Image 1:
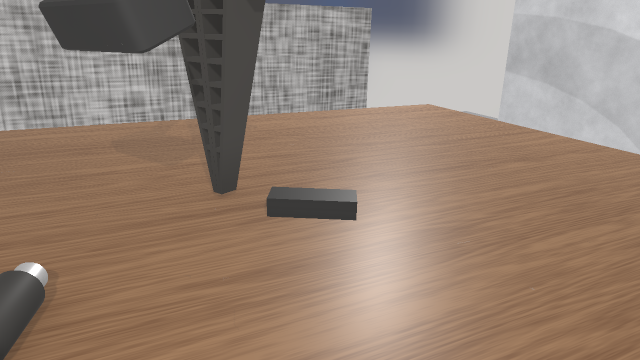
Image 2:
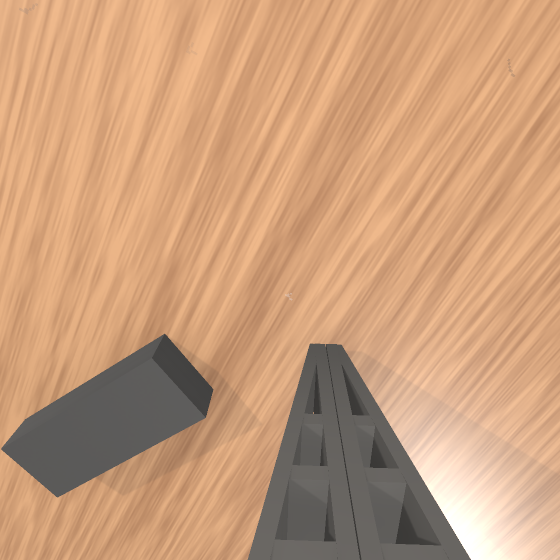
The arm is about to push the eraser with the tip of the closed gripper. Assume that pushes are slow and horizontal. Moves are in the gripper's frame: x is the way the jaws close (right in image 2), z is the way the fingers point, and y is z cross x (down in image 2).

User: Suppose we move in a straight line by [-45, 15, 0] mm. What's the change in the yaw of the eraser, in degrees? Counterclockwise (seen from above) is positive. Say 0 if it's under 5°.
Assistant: 0
